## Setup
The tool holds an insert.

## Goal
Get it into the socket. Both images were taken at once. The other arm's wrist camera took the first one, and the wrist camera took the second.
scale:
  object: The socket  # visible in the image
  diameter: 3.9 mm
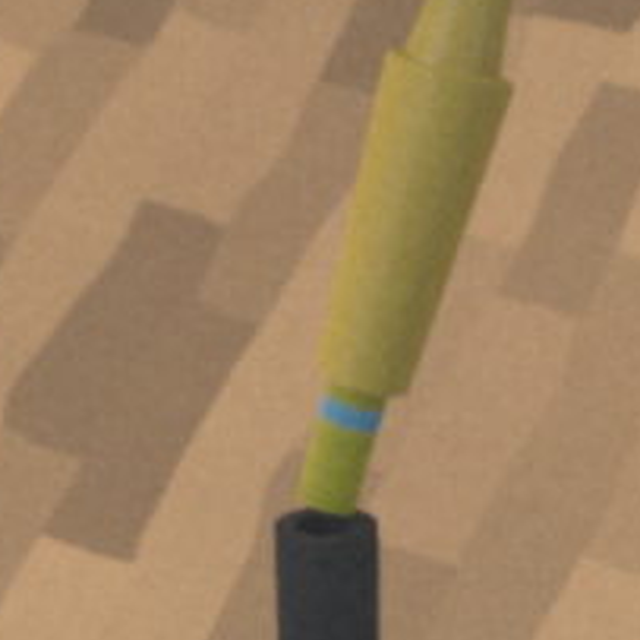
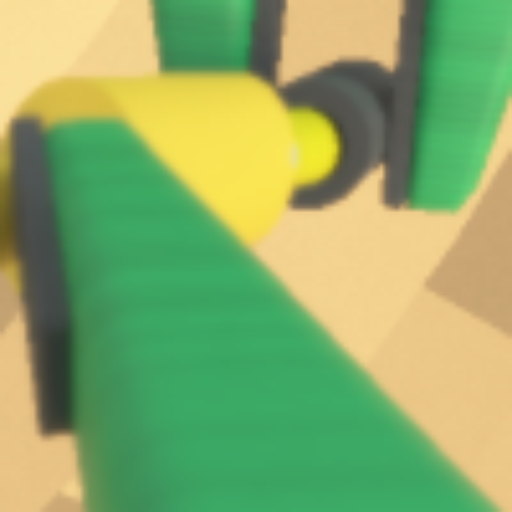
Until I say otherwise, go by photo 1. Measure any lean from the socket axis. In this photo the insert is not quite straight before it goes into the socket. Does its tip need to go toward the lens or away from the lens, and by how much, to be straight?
Away from the lens, 4°
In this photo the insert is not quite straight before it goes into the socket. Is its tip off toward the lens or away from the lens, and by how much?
Toward the lens, 4°
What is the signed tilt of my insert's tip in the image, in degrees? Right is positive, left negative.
-17°
